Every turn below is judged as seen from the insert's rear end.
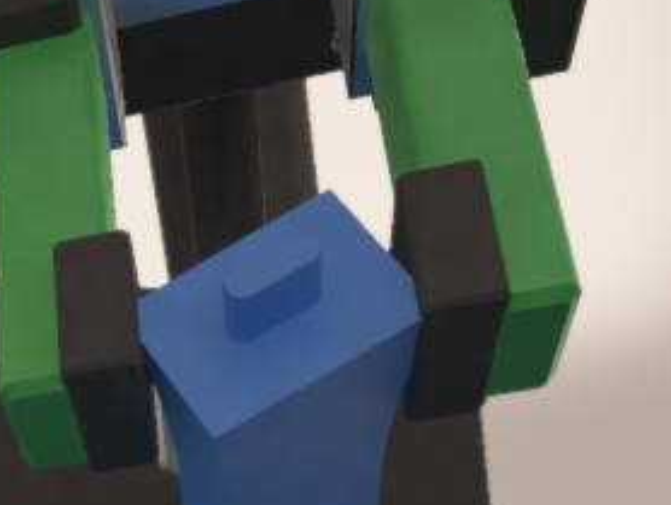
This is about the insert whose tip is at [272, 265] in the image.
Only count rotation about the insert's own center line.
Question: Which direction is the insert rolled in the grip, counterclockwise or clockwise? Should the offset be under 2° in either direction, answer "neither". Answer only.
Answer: clockwise
